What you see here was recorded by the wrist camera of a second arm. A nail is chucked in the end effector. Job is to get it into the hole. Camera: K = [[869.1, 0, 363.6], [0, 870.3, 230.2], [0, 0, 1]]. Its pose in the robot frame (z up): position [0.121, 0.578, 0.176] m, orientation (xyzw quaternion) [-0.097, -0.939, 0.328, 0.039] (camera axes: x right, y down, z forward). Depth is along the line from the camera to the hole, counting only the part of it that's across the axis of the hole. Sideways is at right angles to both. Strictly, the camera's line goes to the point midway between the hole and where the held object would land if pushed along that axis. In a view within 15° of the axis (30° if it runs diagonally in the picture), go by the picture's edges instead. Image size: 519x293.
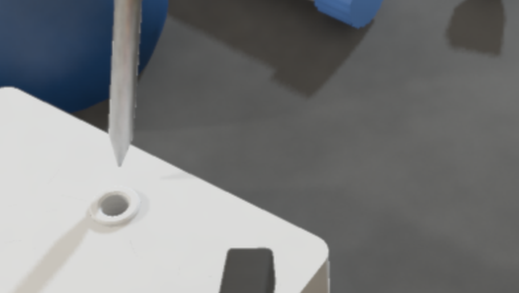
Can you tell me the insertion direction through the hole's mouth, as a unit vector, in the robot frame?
[0.00, 0.00, -1.00]
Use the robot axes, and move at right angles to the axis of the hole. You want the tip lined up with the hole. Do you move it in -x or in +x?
+x
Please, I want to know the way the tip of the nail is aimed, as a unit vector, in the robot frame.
[0.25, 0.27, -0.93]
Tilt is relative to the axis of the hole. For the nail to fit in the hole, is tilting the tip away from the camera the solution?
Yes
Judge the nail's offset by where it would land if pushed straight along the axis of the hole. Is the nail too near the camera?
No
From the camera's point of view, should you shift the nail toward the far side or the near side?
The near side
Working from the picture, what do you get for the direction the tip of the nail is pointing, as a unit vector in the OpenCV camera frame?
[-0.20, 0.83, 0.53]
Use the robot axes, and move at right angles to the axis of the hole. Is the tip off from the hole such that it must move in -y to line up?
no
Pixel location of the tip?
(119, 166)
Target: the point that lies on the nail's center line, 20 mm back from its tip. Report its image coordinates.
(124, 77)
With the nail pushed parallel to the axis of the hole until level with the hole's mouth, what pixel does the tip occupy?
(122, 175)
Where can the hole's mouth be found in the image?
(114, 203)
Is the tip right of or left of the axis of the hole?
right
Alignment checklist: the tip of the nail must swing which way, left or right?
right
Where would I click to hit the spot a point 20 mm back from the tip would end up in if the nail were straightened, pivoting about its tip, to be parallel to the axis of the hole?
(97, 94)
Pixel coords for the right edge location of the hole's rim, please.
(128, 199)
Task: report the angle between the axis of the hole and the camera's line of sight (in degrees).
43
